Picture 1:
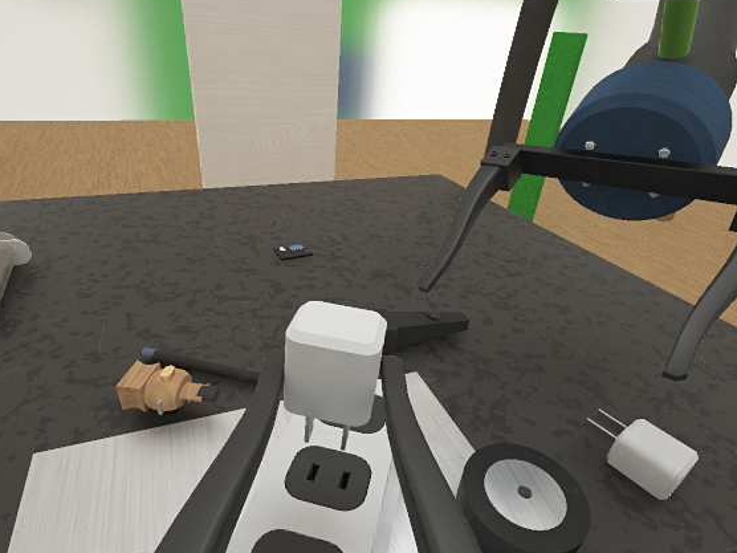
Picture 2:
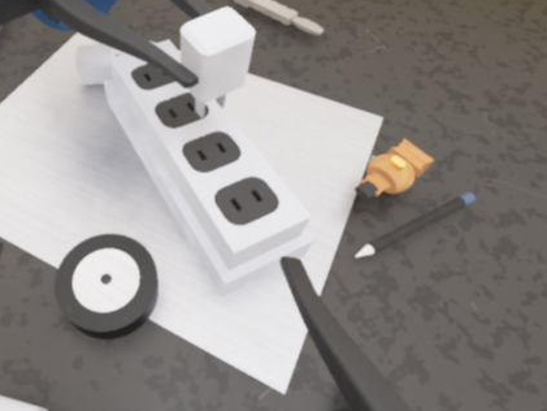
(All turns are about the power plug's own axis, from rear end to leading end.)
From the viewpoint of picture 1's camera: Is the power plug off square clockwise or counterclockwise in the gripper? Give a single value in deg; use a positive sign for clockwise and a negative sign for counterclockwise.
+10
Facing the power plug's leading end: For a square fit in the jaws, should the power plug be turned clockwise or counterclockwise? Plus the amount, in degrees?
10 deg clockwise
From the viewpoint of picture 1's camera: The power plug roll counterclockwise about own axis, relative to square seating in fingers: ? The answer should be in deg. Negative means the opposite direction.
-10
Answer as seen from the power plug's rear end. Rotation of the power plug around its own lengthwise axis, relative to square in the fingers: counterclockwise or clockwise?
clockwise
